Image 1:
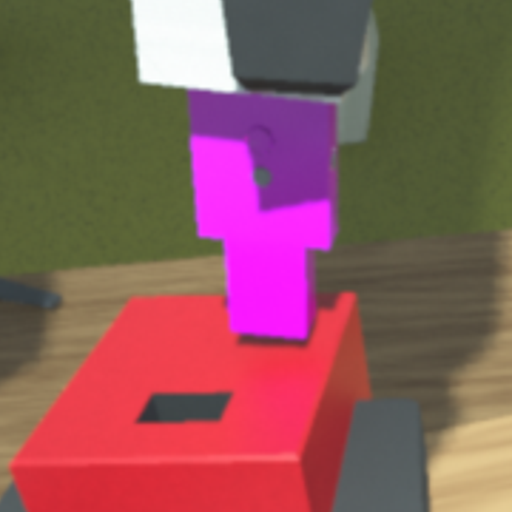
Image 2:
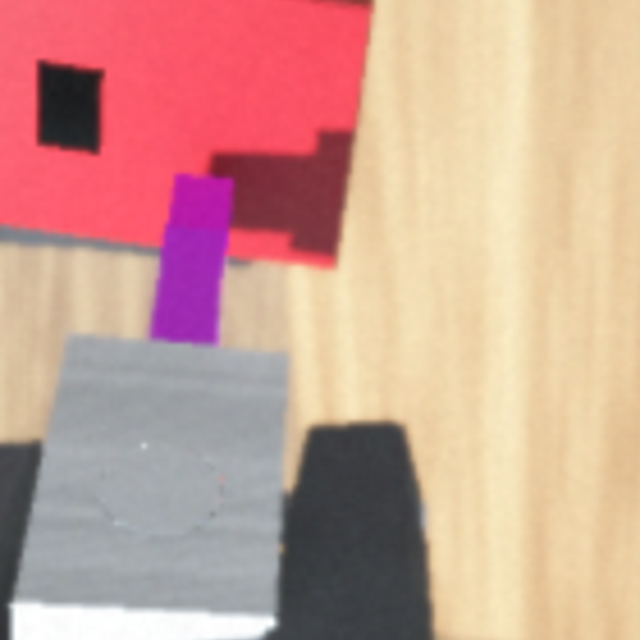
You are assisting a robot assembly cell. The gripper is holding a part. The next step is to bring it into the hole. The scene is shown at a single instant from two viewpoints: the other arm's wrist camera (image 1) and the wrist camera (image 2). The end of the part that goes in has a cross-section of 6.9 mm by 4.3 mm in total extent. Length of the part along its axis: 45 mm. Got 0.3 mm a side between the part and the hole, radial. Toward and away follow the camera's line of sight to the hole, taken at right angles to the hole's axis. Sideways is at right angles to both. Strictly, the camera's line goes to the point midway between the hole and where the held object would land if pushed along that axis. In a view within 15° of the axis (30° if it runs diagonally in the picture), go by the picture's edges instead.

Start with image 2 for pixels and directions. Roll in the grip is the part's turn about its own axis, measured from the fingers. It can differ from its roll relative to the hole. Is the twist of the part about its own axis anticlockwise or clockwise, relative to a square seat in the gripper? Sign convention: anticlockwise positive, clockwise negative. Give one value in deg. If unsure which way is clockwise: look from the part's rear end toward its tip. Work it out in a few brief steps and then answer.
Across its tip, its midline runs from [173, 205] to [230, 212]
Square in the fingers, that would run from [174, 212] to [229, 206]
So it's rolled about 17° clockwise
=> -17

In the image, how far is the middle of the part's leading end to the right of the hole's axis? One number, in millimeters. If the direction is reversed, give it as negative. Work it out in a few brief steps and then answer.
Tip at [202, 209], hole at [69, 108]
Gap along the axis ≈ 2.2 mm
Pushed straight in, it lands at [205, 194]
Its miss has a component of 155.7 px to the right
Scale that way ≈ 13.62 px/mm
Offset = 155.7 / 13.62 = 11.4 mm
=> 11.4

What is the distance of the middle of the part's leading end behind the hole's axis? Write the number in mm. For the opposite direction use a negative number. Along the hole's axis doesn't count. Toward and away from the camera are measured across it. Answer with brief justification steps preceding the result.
Image 2: tip at [202, 209], hole at [69, 108]
Image 1: tip at [274, 325], hole at [185, 407]
Let g be the gap along the axis, d the offset away from image 2's camera, and s the offset to the right in image 2
s ≈ 11.4 mm
In image 2 it looks 3.2 mm out along the axis: 0.5 g + 0.86 d - 0.08 s = 3.2
In image 1 it looks 5.6 mm out along the axis: 0.86 g - 0.31 d + 0.41 s = 5.6
Solving: g = 2.3 mm, d = 3.4 mm
=> 3.4

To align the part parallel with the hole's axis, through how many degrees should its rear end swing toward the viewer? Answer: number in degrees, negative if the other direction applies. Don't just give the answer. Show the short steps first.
If it were straight, the part would be seen about 32° from end-on
It's seen about 39° from end-on
Its rear end leans 39 - 32 = 7° away from the viewer, so its tip points toward the viewer
=> 7
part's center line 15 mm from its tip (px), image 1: [267, 169]
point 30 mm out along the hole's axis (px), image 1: [85, 51]
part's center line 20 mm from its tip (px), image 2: [179, 388]
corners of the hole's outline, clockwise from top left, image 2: [36, 58], [104, 69], [101, 155], [35, 146]
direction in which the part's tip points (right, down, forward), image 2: [-0.11, -0.71, 0.69]
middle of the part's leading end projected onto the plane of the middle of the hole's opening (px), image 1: [278, 345]
